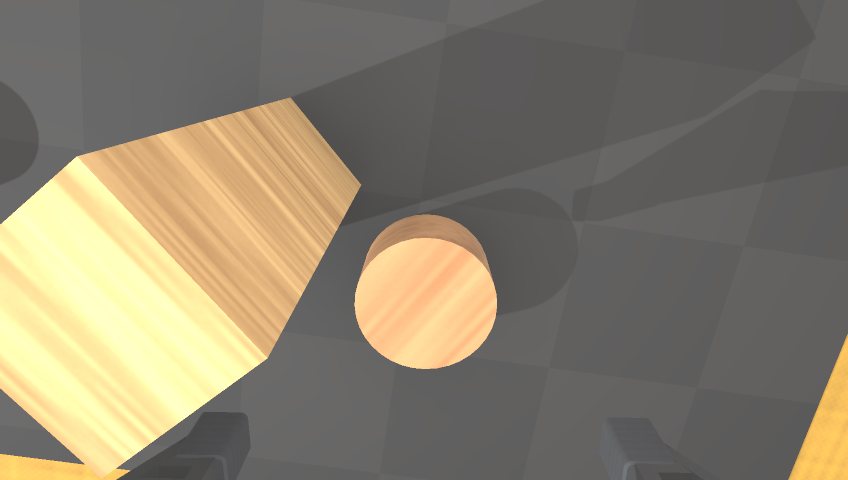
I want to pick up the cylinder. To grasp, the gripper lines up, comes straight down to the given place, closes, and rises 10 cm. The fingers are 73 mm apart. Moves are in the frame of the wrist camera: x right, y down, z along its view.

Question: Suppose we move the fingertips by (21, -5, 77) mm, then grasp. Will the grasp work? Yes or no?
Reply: No
